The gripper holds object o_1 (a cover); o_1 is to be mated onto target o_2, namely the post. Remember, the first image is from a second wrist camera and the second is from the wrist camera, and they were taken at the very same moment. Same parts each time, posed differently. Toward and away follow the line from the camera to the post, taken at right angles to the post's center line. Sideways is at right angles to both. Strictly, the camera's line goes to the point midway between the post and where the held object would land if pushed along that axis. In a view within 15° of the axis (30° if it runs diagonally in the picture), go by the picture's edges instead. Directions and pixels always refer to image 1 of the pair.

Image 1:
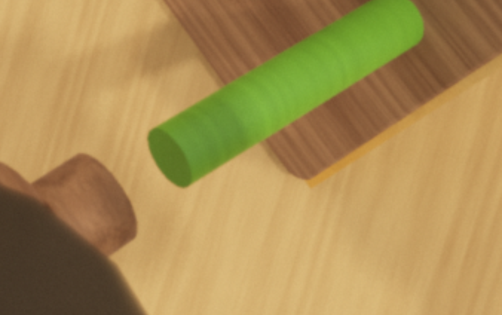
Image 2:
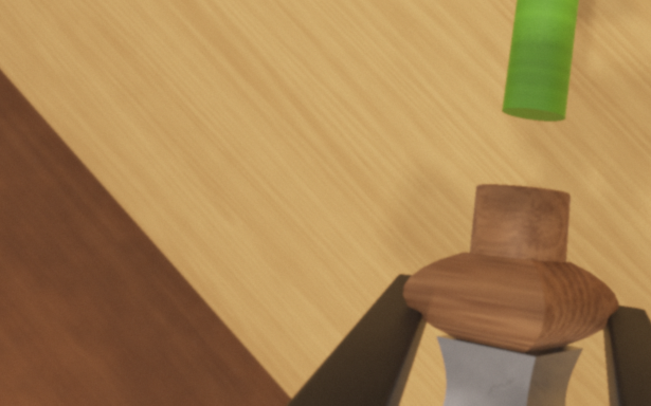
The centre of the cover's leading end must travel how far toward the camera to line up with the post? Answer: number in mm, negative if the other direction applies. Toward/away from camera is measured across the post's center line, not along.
0
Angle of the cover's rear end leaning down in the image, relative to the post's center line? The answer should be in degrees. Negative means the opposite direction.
+2.3
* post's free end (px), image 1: (168, 158)

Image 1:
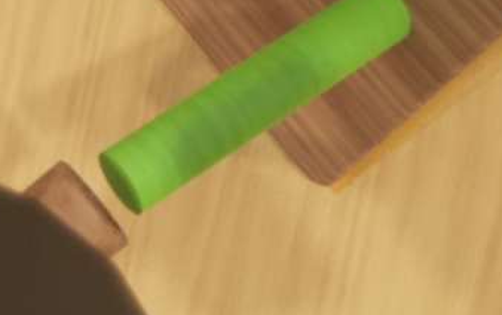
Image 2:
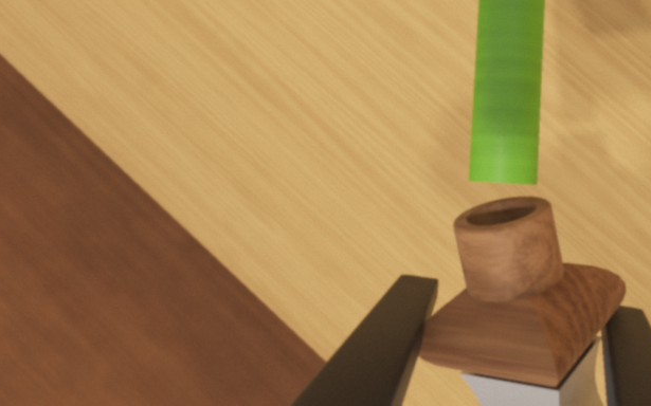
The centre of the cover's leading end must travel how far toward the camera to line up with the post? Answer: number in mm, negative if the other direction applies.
0
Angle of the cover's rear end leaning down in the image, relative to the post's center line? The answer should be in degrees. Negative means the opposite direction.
+6.0
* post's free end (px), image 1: (119, 183)

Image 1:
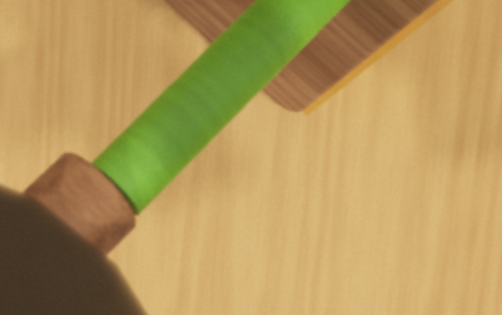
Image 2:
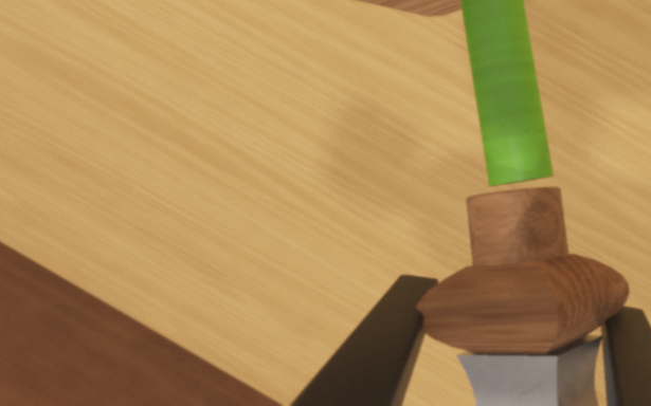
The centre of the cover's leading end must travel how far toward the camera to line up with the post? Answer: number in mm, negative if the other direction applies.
-1
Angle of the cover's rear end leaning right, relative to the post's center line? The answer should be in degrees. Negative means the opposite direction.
-1.0
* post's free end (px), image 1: (113, 190)

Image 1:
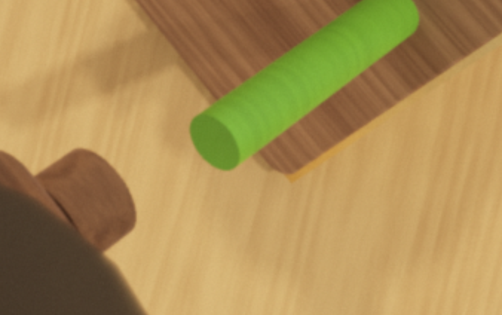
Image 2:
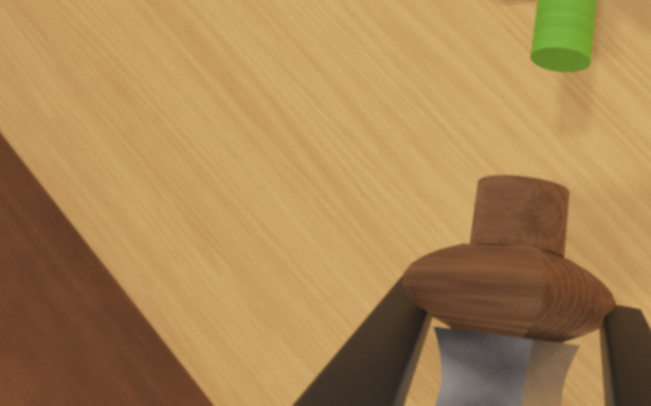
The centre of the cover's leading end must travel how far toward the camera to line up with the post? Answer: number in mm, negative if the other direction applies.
0
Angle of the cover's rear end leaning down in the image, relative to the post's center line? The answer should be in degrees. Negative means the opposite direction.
+0.7
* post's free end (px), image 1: (214, 142)
